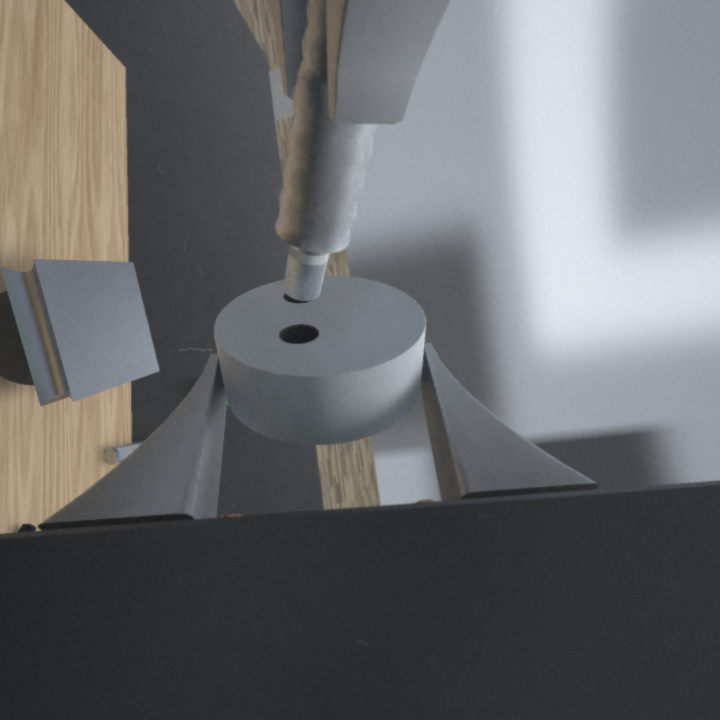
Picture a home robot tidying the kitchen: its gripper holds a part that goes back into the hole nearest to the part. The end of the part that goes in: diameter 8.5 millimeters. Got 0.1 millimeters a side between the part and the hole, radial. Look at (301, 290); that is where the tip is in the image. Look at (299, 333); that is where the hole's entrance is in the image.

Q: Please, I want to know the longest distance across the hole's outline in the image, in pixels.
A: 37
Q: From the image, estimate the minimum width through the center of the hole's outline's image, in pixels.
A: 18
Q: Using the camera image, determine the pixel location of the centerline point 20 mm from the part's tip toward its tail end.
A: (317, 209)
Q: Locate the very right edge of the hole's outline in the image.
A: (317, 332)
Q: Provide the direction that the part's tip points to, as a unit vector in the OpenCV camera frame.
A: [-0.24, 0.72, 0.65]
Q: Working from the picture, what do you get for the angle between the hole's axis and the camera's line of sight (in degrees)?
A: 60
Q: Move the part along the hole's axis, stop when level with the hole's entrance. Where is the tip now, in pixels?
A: (304, 332)
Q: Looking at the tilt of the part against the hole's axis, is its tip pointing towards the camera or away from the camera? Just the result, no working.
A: away
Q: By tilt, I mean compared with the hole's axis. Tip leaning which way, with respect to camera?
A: Away from the camera.
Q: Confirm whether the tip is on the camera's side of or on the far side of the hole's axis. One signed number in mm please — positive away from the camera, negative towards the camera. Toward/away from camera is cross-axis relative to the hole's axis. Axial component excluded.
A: 0.5
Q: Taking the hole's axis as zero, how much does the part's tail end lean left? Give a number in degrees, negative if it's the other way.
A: -12
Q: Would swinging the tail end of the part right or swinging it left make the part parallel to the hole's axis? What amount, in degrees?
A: 12 degrees left
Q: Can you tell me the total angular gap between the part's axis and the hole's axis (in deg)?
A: 17
